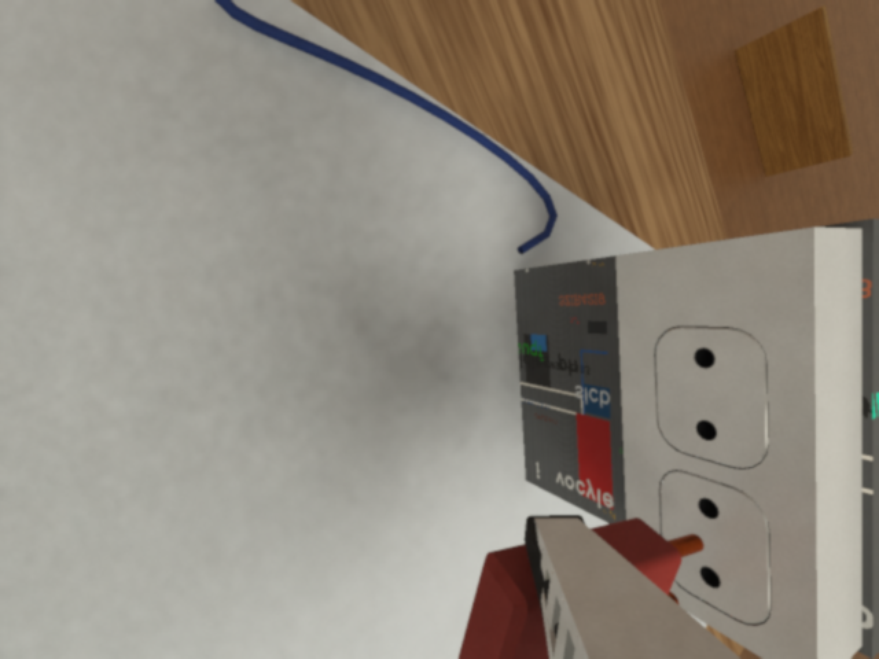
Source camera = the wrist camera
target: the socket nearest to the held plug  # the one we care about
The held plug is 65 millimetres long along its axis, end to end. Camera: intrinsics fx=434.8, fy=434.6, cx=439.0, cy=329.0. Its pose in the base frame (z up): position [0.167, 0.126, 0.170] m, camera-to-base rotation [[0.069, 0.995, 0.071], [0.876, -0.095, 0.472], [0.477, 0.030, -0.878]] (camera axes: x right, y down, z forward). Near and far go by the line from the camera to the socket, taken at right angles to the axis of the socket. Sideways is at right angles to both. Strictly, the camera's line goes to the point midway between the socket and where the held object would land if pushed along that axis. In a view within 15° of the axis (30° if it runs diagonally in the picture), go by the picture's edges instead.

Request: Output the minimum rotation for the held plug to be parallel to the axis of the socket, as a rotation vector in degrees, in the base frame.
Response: [0, 0, 8]
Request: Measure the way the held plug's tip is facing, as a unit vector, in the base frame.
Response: [0.14, 0.99, 0.00]
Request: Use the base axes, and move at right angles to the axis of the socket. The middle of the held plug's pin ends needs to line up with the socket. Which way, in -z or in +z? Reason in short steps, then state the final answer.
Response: Move down in the image ≈ -2.7 mm, along [0.68, 0.00, 0.74]
Move away from the camera ≈ -7.5 mm, along [0.74, 0.00, -0.68]
z: -2.7 × 0.74 + -7.5 × -0.68 = 3.1 mm
So: +z
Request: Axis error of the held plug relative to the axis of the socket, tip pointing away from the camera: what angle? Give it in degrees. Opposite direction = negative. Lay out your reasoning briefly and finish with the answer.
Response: Tip at [684, 571]
50 mm back along its center line: [539, 622]
If it were straight, that would be at [540, 656]
The difference has a component of 12.1 px towards the camera
At about 2.32 px/mm, that's 12.1 / 2.32 = 5.2 mm
Its rear end leans asin(5.2 / 50) = 6° that way, so its tip points away from the camera
So: 6
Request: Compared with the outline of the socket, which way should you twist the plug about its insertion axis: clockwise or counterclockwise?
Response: Twist it counterclockwise.
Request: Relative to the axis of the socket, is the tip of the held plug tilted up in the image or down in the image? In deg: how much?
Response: 6 deg down
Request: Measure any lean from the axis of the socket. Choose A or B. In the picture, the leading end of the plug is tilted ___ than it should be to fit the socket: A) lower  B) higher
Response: A
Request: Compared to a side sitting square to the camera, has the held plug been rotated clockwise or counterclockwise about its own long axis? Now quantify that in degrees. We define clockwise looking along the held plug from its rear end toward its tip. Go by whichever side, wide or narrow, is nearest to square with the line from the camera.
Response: 32 deg counterclockwise
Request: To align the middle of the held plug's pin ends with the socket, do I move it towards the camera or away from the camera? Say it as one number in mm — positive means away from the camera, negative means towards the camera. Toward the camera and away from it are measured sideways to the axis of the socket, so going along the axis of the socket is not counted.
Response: -7.5
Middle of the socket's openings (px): [709, 543]
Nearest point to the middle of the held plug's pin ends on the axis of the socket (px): [695, 550]
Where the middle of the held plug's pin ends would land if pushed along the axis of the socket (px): [698, 563]
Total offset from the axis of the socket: 8.0 mm
